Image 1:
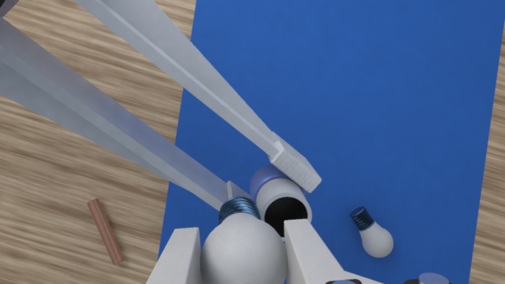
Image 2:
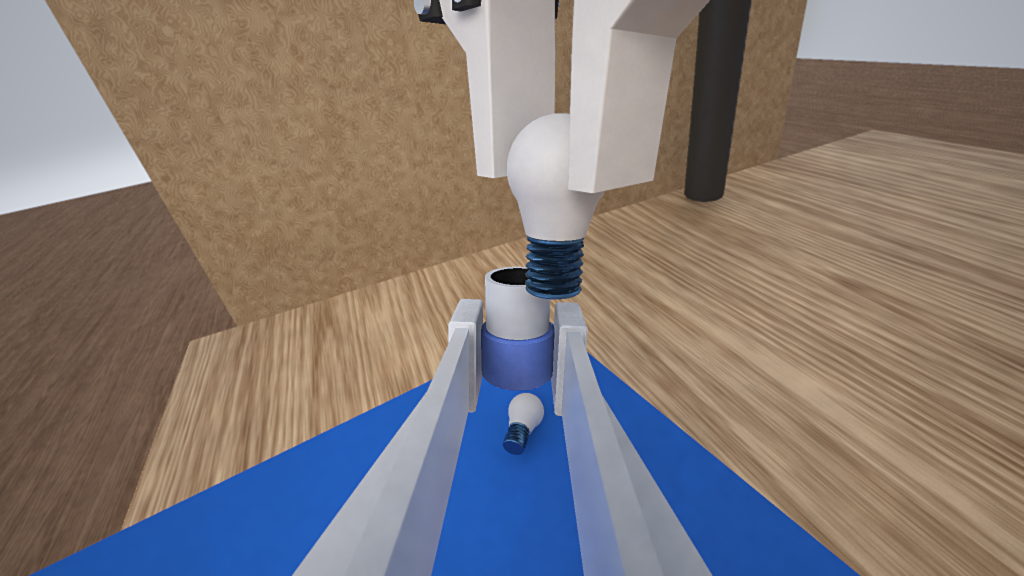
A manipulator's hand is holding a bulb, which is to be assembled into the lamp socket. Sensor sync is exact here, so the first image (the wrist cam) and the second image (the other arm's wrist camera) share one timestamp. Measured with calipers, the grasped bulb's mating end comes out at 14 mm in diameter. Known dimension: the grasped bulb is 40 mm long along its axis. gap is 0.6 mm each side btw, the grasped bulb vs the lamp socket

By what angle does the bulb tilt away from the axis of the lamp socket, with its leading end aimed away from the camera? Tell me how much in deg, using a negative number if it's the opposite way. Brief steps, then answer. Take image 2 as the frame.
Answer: If it were straight, the bulb would be seen about 70° from end-on
It's seen about 71° from end-on
Its tail end leans 71 - 70 = 1° farther from the camera, so its leading end points closer to the camera
Answer: -1
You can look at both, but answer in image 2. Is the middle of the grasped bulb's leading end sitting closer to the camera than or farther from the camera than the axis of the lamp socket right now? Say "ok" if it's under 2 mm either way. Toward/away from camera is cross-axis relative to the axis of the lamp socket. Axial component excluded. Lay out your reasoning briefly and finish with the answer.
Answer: Image 2: leading end at (553, 290), lamp socket at (518, 276)
Image 1: leading end at (239, 213), lamp socket at (286, 217)
Let g be the gap along the axis, d the offset away from image 2's camera, and s the offset to the right in image 2
s ≈ 9.2 mm
In image 2 it looks -3.5 mm out along the axis: 0.95 g + 0.31 d - 0.01 s = -3.5
In image 1 it looks -6.7 mm out along the axis: 0.45 g + 0.79 d + 0.41 s = -6.7
Solving: g = 0.9 mm, d = -13.8 mm
Answer: Closer
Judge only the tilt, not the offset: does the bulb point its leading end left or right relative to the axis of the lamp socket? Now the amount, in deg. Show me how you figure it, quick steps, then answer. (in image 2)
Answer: Leading end at (553, 290)
30 mm back along its center line: (558, 163)
If it were straight, that would be at (557, 163)
The difference has a component of 1.2 px right
At about 4.5 px/mm, that's 1.2 / 4.5 = 0.3 mm
Its tail end leans asin(0.3 / 30) = 1° that way, so its leading end points left
Answer: Left, 1°
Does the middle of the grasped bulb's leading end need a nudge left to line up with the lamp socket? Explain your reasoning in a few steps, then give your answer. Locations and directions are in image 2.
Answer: Leading end at (553, 290), lamp socket at (518, 276)
Gap along the axis ≈ 1.0 mm
Pushed straight in, it lands at (552, 294)
Its miss has a component of 35.1 px right
Scale that way ≈ 3.84 px/mm
Offset = 35.1 / 3.84 = 9.1 mm
Answer: Yes
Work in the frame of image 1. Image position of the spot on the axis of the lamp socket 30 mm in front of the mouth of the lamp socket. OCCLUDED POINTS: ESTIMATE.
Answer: (304, 265)
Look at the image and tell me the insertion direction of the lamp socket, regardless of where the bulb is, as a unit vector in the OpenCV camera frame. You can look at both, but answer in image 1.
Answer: [-0.08, -0.23, 0.97]
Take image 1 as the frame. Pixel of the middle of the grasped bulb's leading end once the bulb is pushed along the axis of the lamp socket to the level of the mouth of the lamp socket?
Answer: (238, 212)
